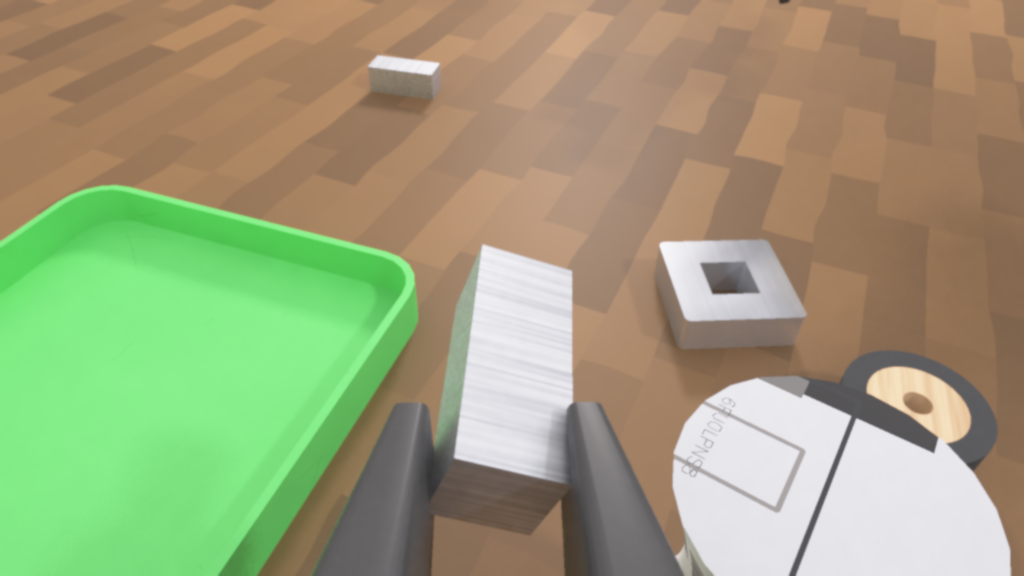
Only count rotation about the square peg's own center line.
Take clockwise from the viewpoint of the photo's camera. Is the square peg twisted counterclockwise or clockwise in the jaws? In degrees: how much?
clockwise, 18°
